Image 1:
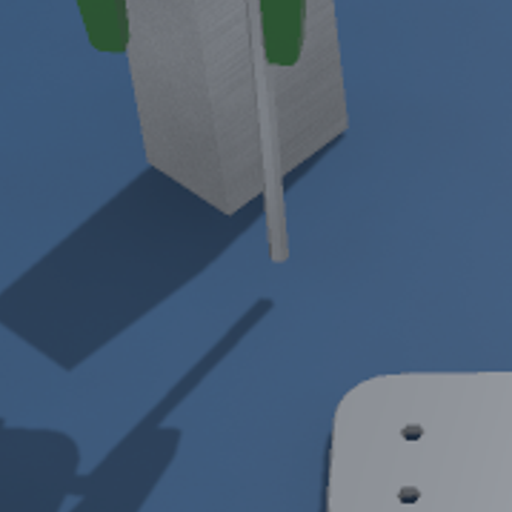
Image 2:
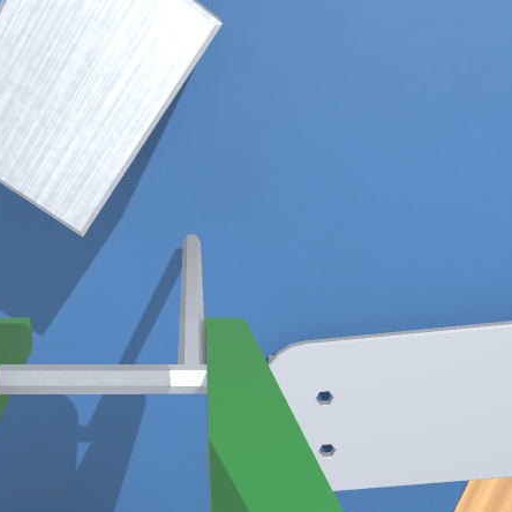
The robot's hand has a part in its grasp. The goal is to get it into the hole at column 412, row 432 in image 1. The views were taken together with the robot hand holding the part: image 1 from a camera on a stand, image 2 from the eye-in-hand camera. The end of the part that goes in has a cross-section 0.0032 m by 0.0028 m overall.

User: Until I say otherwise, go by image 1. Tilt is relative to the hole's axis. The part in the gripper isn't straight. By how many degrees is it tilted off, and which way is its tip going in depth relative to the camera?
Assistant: 2°, tip toward the camera
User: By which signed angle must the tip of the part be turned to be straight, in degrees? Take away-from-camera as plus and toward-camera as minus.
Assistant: +2°
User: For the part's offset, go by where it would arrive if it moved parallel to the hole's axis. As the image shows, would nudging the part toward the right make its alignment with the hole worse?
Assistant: No
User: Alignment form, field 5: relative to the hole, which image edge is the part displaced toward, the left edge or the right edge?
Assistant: Left edge
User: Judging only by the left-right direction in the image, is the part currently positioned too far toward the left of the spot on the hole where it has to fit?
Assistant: Yes
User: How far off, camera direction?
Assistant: 40.0 mm too far from the camera.
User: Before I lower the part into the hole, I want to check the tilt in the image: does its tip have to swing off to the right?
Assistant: Yes
